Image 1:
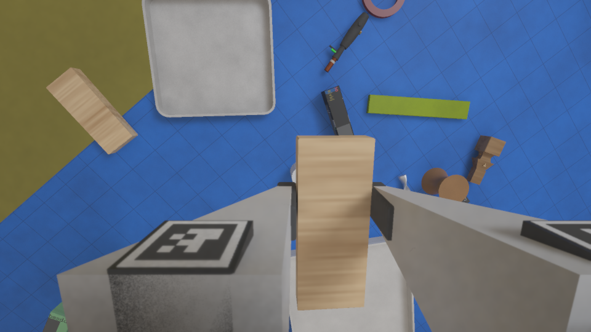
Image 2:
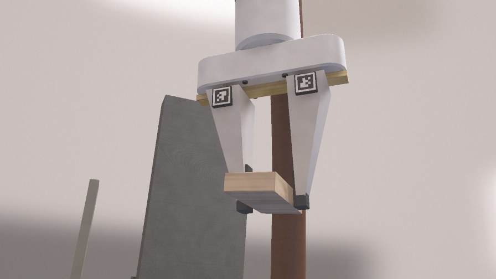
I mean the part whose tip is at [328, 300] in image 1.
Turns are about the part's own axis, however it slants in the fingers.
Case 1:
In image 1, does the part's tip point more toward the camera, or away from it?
away
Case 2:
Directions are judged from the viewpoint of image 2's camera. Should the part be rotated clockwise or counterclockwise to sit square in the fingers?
counterclockwise
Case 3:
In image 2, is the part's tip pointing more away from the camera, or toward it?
toward
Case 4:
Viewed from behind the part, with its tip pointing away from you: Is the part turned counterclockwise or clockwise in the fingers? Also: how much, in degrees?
counterclockwise, 4 degrees
